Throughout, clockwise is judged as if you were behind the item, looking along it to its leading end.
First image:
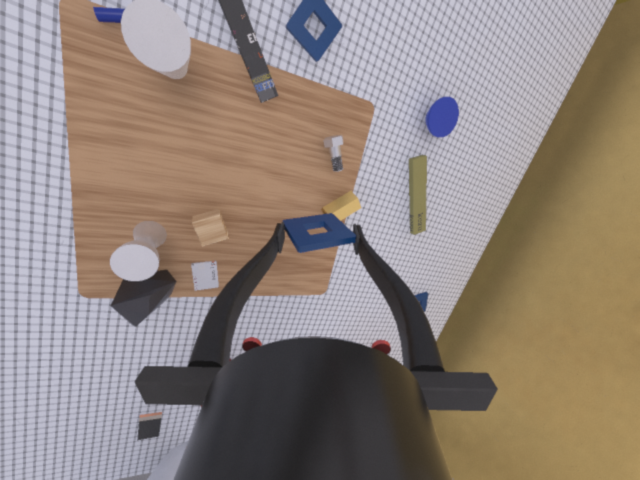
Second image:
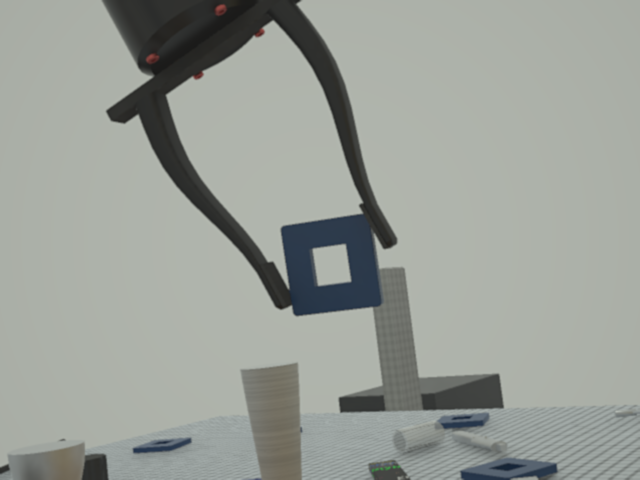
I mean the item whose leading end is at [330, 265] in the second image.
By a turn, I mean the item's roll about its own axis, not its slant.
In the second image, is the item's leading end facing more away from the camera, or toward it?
Toward
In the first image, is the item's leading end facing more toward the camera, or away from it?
Away
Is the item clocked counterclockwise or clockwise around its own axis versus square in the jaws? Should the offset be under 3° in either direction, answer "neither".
Counterclockwise
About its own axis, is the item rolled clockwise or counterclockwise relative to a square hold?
Counterclockwise
